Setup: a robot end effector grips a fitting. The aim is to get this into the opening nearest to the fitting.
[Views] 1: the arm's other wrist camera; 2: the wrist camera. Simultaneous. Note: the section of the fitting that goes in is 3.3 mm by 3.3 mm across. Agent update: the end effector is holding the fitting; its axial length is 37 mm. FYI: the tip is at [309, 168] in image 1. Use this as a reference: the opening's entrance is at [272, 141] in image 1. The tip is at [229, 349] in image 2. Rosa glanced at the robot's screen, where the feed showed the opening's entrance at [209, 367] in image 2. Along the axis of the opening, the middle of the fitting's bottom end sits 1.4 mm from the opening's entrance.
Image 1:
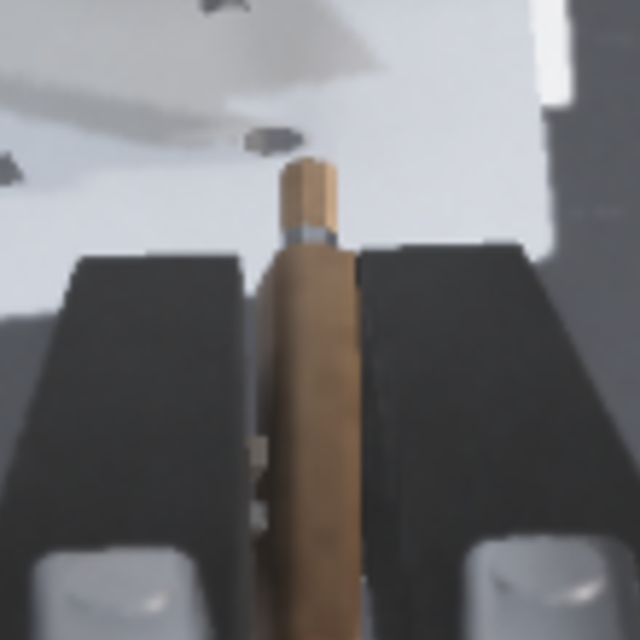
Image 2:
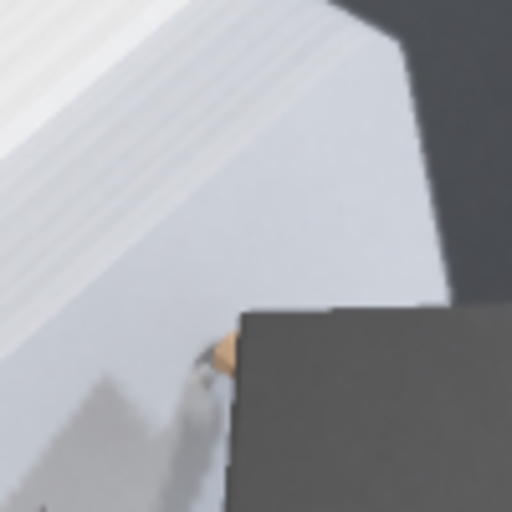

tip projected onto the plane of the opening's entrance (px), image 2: [216, 339]

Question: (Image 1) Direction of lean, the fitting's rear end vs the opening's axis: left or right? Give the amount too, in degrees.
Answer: left, 3 deg

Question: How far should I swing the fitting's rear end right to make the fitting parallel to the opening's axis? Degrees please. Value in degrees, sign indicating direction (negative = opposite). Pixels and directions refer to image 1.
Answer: 3
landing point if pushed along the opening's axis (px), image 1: [308, 147]
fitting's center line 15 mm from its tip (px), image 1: [307, 400]

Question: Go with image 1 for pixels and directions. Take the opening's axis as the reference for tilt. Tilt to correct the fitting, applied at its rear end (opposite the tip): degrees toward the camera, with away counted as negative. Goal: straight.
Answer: 2°

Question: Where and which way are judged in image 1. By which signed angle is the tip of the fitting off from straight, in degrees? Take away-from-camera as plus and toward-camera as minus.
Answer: -2°
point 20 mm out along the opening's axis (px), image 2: [402, 509]
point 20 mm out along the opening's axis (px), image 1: [283, 450]
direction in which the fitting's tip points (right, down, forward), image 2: [-0.73, -0.54, 0.42]

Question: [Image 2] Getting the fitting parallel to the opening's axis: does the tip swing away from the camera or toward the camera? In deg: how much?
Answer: Hard to tell from this view: somewhere between 1 deg toward and 28 deg away. I'd look again from closer, or from another side.
